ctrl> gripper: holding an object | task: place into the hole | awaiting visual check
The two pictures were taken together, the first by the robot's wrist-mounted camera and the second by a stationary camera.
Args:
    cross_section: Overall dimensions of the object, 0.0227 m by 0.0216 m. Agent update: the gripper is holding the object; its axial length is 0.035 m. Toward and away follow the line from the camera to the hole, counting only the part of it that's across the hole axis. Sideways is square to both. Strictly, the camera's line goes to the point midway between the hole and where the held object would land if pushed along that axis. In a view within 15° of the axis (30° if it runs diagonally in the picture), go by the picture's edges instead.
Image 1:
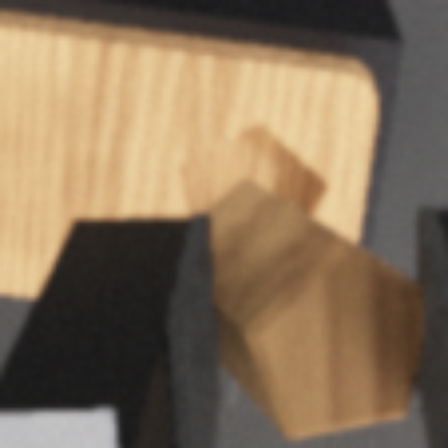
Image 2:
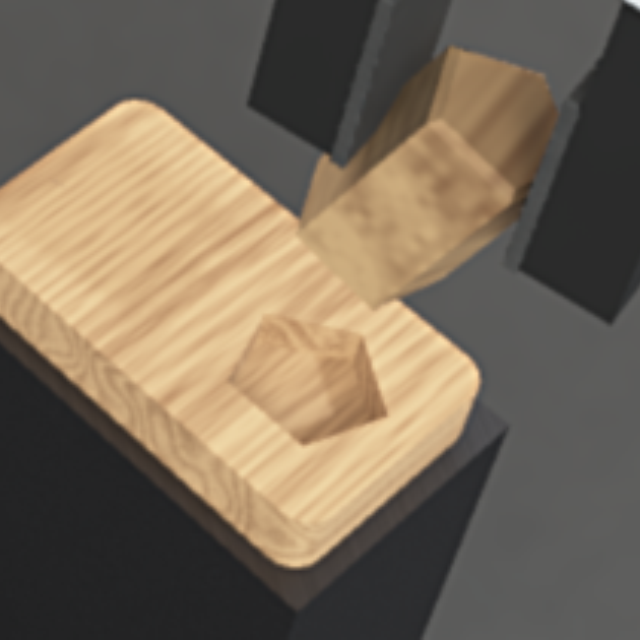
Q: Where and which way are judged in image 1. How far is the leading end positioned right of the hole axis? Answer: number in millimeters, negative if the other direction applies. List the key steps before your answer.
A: Leading end at (246, 263), hole at (251, 198)
Gap along the axis ≈ 31.9 mm
Pushed straight in, it lands at (254, 188)
Its miss has a component of 2.6 px right
Scale that way ≈ 6.59 px/mm
Offset = 2.6 / 6.59 = 0.4 mm
Answer: 0.4

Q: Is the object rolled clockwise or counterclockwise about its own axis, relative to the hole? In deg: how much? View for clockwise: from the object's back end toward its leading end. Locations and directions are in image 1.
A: 9° counterclockwise

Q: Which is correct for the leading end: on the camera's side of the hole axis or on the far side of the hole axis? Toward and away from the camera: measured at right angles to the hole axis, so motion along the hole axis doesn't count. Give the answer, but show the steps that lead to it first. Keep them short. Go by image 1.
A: Image 1: leading end at (246, 263), hole at (251, 198)
Image 2: leading end at (363, 236), hole at (309, 377)
Let g be the gap along the axis, d the offset away from image 1's camera, and s the offset to the right in image 1
s ≈ 0.4 mm
In image 1 it looks 8.4 mm out along the axis: 0.32 g + 0.95 d = 8.4
In image 2 it looks 20.6 mm out along the axis: 0.61 g - 0.72 d - 0.33 s = 20.6
Solving: g = 31.8 mm, d = -1.9 mm
Answer: Camera's side

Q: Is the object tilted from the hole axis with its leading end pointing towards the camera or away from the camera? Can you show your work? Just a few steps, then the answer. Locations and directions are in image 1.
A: Leading end at (246, 263)
30 mm back along its center line: (331, 334)
If it were straight, that would be at (236, 362)
The difference has a component of 30.3 px towards the camera
At about 8.33 px/mm, that's 30.3 / 8.33 = 3.6 mm
Its back end leans asin(3.6 / 30) = 7° that way, so its leading end points away from the camera
Answer: Away

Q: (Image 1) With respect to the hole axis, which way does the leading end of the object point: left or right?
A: Left
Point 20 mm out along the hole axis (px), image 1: (246, 244)
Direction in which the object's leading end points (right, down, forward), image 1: [-0.38, -0.26, 0.89]
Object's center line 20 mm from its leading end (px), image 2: (443, 171)
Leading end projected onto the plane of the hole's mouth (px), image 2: (318, 372)
